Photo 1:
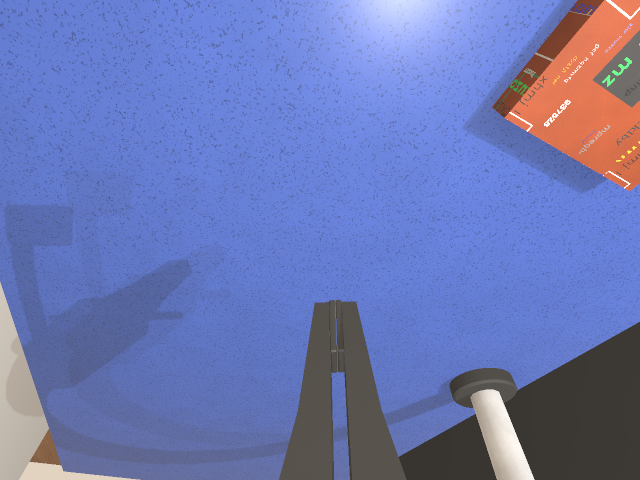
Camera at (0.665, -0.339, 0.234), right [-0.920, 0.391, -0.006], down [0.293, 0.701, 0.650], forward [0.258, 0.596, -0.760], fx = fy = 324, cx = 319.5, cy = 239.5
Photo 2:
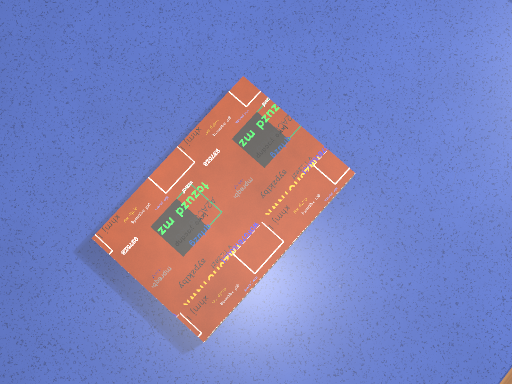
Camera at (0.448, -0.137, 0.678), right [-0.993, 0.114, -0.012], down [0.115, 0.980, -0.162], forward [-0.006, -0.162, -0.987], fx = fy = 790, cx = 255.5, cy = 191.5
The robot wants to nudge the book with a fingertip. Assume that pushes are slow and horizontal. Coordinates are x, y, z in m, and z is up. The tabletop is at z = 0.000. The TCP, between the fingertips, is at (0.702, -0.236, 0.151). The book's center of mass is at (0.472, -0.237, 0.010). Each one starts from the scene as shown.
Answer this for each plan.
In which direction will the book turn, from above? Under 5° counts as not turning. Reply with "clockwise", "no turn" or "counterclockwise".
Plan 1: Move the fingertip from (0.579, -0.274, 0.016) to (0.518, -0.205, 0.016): counterclockwise
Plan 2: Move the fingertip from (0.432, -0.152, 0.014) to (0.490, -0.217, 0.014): clockwise
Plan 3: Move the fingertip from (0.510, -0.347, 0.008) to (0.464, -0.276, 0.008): clockwise
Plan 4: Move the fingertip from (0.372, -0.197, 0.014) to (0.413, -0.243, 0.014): counterclockwise
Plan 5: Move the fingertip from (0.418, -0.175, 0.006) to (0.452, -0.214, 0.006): no turn
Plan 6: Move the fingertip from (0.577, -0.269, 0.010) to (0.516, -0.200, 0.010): counterclockwise
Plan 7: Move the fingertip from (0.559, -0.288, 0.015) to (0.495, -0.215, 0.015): counterclockwise
